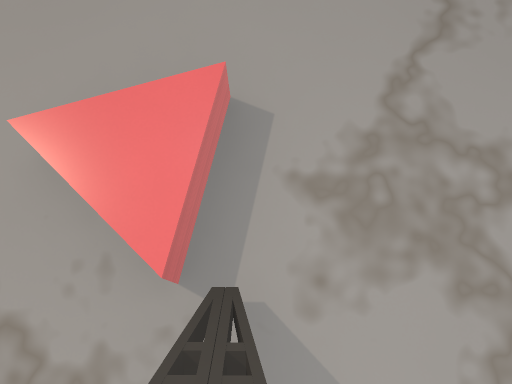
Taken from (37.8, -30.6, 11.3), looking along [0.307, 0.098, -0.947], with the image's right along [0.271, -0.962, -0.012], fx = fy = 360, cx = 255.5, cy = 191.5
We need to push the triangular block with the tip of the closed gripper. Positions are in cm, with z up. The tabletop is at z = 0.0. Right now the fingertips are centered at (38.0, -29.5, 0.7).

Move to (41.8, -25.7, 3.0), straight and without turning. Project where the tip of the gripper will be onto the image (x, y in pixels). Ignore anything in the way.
(121, 105)

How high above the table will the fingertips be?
3.0 cm

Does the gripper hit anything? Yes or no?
Yes

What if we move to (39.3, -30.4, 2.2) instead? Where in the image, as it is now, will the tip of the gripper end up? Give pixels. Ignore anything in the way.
(268, 251)

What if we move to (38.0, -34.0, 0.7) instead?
(381, 341)
